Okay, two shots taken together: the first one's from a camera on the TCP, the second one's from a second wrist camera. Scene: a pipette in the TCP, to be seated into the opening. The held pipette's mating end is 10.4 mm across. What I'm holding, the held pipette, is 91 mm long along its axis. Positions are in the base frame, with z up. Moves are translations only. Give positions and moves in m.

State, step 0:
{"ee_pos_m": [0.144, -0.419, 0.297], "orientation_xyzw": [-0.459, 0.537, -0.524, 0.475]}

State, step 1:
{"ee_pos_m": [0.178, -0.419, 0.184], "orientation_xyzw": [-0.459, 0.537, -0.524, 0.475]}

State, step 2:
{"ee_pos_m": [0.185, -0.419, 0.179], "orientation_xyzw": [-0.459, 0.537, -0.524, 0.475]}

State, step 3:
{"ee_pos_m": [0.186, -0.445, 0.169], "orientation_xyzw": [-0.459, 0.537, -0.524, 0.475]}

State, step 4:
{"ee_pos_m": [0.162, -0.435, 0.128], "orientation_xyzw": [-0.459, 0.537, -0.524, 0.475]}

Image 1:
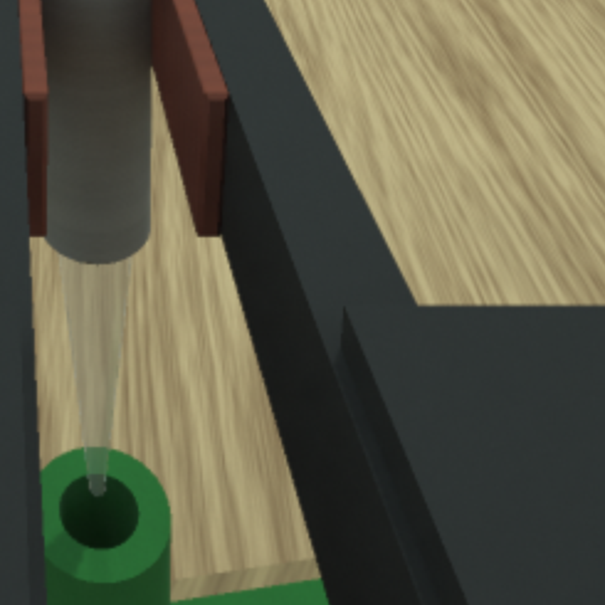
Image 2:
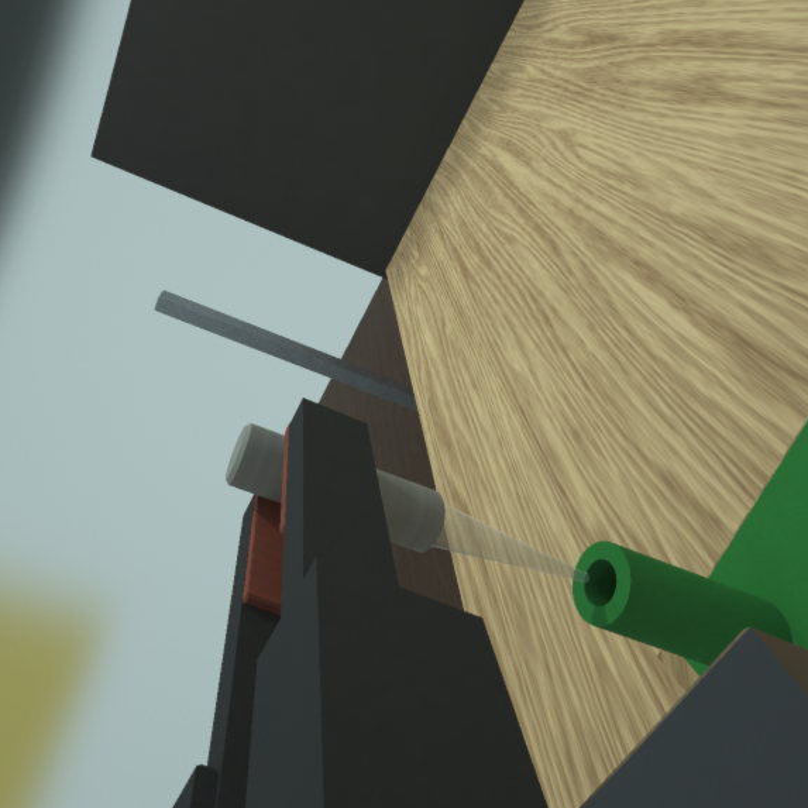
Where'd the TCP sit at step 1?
[0.178, -0.419, 0.184]
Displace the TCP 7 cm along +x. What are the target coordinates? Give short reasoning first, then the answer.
Now at [0.162, -0.435, 0.128]
Move by [0.070, 0.000, 0.000]
x: 0.162 + 0.070 = 0.232
y: -0.435 + 0.000 = -0.435
z: 0.128 + 0.000 = 0.128
So: [0.232, -0.435, 0.128]
